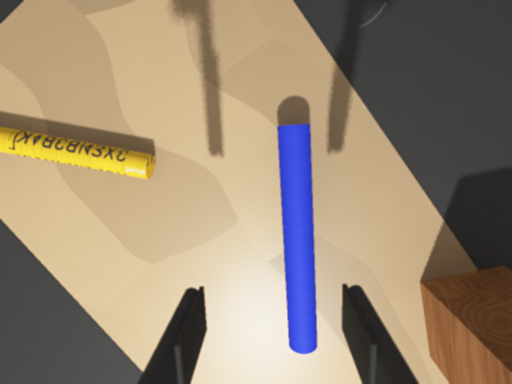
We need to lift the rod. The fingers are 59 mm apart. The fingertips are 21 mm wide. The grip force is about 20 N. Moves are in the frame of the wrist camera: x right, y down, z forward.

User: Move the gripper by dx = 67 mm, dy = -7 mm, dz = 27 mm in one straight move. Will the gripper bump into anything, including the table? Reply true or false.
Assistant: false
